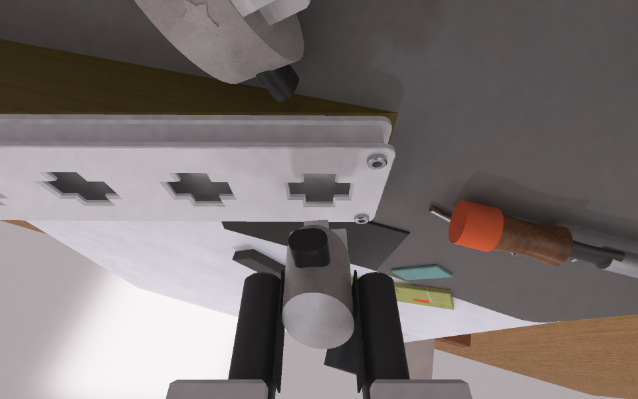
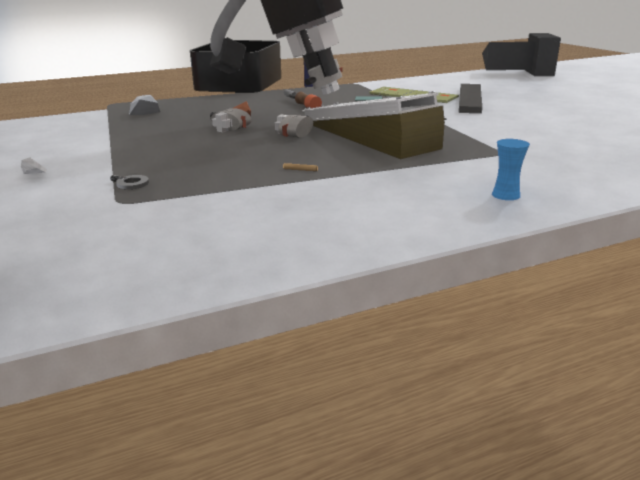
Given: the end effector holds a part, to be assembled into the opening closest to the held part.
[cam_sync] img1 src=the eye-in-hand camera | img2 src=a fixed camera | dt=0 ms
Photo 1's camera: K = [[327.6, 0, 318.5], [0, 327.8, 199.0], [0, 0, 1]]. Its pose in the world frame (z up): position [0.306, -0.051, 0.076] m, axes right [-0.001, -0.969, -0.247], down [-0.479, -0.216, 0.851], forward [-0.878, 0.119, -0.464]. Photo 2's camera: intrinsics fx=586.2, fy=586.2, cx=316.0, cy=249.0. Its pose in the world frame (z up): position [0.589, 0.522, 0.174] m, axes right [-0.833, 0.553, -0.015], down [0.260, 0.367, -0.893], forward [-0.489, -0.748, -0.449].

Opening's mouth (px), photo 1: (319, 191)
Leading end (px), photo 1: (319, 236)
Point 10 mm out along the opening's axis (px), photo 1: (319, 216)
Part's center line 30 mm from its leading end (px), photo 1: (319, 320)
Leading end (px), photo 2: (331, 91)
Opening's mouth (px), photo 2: (330, 105)
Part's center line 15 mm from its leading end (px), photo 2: (327, 78)
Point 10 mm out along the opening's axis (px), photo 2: (328, 97)
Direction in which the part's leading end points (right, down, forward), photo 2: [0.34, 0.87, 0.36]
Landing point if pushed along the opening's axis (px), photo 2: (333, 105)
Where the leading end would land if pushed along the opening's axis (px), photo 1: (319, 197)

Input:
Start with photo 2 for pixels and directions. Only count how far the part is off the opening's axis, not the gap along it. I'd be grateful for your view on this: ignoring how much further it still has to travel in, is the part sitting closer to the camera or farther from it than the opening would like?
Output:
farther

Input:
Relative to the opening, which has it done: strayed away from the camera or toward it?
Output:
away

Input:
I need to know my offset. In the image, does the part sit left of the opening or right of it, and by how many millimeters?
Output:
Right of it, 3.7 mm

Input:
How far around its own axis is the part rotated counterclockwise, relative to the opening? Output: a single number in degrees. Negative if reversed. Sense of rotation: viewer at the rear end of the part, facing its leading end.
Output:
6

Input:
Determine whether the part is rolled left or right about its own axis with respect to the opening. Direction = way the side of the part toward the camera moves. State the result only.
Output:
Right

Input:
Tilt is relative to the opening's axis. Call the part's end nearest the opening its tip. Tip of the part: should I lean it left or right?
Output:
Left.

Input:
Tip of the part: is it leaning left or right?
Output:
Right.

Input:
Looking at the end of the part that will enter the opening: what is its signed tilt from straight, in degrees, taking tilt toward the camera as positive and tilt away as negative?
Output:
-7°

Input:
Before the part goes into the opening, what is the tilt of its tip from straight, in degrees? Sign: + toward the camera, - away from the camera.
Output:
-7°

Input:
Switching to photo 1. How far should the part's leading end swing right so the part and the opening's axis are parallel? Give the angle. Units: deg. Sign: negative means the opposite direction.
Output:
0

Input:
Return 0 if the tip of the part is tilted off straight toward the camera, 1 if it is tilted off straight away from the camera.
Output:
1

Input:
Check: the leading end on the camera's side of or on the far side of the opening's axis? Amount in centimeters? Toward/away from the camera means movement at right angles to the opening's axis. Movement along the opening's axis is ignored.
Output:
Far side, 0.44 cm

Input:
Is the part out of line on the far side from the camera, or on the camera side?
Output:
On the far side from the camera, 4.4 mm.
